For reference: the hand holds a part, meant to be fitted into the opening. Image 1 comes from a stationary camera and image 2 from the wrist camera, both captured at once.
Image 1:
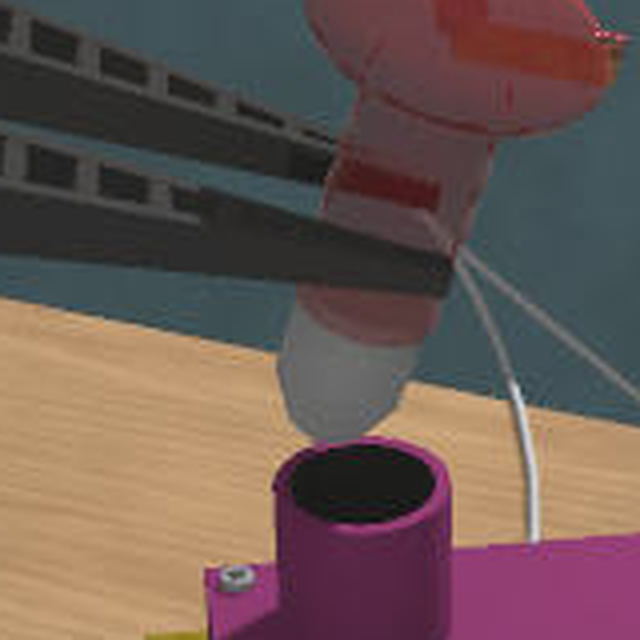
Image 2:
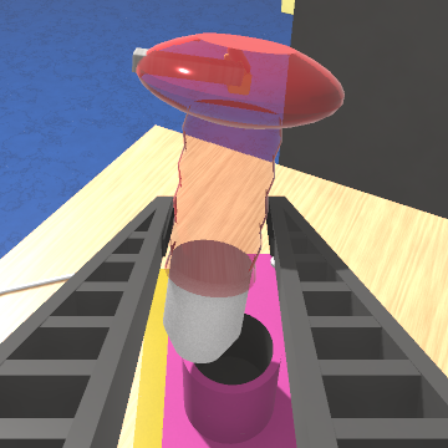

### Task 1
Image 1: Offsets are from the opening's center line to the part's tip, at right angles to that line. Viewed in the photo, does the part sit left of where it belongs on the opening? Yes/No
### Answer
Yes
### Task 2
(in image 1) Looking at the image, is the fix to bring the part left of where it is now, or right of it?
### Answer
The fix is to bring it right.
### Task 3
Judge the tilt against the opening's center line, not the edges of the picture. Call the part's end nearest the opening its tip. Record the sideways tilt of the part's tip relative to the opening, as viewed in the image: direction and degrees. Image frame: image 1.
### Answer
Left, 17.0°
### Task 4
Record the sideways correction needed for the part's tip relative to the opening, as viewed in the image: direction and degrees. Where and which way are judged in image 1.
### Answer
Right, 17.0°
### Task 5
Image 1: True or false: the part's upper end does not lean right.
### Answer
false
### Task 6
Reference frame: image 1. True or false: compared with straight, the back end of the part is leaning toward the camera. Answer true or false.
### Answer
true
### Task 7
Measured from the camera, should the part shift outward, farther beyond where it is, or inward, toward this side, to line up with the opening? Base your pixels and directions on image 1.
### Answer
Inward
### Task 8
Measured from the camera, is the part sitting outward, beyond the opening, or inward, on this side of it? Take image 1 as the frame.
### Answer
Outward
